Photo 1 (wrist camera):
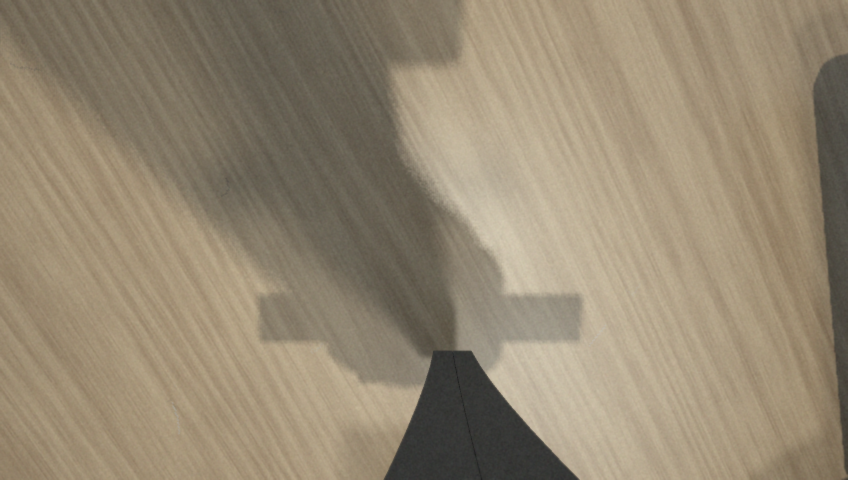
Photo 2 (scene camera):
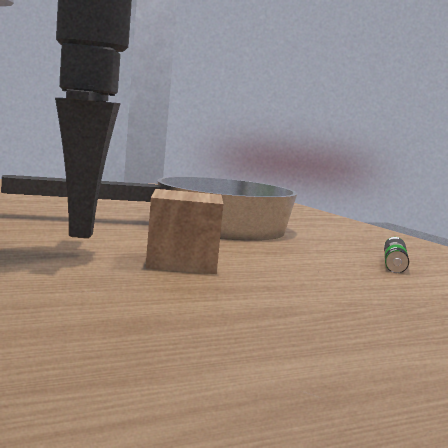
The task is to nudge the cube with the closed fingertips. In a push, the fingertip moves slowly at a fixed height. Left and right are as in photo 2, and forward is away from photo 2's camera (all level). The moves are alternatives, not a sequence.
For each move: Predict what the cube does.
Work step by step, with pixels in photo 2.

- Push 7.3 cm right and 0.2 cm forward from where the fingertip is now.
Center of mass: (185, 229)
Path: (80, 236) to (182, 245)
The line of the push goes through the center of mass.
That leaves almost no lever to turn it.
Answer: It slides along with almost no turn.

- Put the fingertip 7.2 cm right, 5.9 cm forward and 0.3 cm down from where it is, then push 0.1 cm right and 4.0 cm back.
Center of mass: (185, 229)
Path: (185, 234) to (184, 244)
The line of the push goes through the center of mass.
That leaves almost no lever to turn it.
Answer: It slides along with almost no turn.
